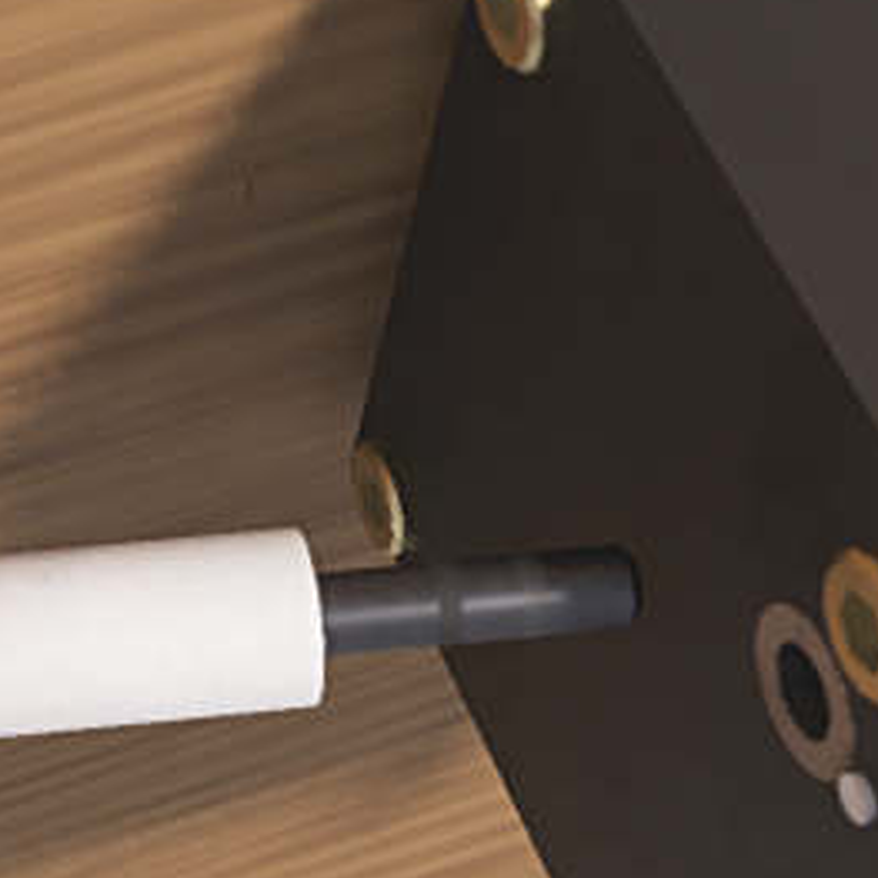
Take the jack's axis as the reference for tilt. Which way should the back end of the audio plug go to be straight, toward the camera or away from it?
Toward the camera, by 7°.

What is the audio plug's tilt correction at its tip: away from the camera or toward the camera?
The tip needs 7° away from the camera.

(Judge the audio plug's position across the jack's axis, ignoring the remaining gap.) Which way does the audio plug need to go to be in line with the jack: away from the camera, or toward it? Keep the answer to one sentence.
It needs to go toward the camera.

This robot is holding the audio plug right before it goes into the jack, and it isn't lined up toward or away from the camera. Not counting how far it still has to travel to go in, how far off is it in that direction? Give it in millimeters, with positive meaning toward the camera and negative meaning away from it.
-4.4 mm

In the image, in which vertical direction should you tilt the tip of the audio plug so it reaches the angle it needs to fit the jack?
Up

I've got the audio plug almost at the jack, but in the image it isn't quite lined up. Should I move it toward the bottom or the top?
bottom
